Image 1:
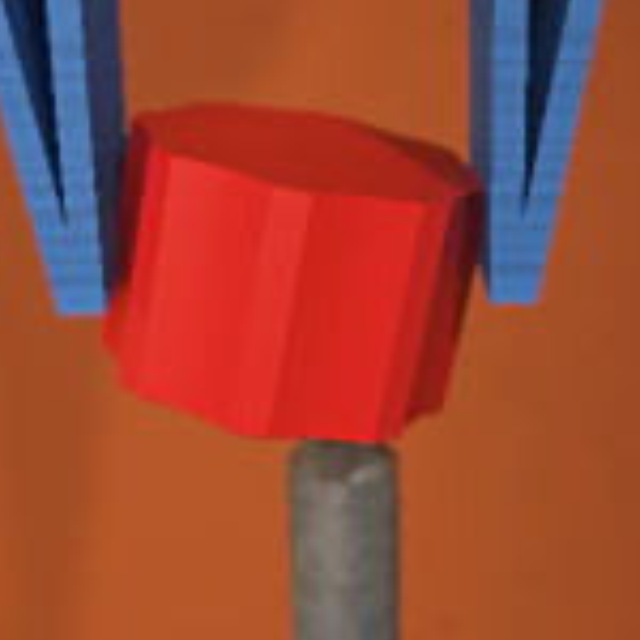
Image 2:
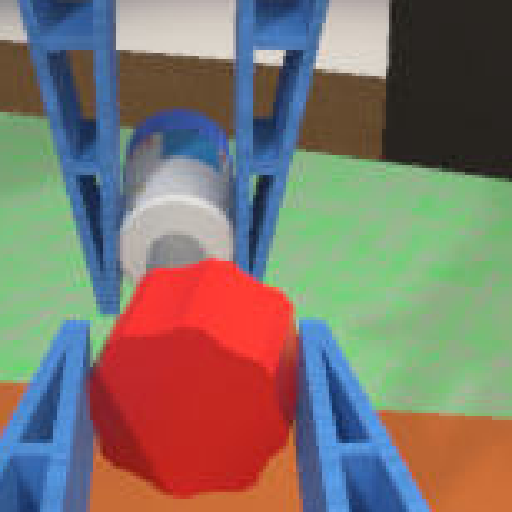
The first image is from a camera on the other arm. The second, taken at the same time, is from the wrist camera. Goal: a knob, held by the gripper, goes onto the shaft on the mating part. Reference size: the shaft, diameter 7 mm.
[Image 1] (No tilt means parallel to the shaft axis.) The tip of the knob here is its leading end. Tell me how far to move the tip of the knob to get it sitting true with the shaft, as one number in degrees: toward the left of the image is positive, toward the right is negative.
-11.9°

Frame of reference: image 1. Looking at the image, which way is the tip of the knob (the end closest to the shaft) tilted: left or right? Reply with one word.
left

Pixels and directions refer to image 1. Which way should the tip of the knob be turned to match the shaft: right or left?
Right

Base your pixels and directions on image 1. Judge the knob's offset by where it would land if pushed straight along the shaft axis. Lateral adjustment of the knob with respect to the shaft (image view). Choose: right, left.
Right

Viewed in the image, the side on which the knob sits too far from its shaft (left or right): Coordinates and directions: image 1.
Left

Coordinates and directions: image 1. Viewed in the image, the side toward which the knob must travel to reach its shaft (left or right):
Right

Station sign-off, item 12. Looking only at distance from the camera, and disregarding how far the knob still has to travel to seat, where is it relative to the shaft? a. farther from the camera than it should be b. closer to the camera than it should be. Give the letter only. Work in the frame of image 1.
b

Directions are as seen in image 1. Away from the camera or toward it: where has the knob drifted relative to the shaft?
Toward it

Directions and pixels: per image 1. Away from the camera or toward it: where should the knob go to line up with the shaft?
Away from it
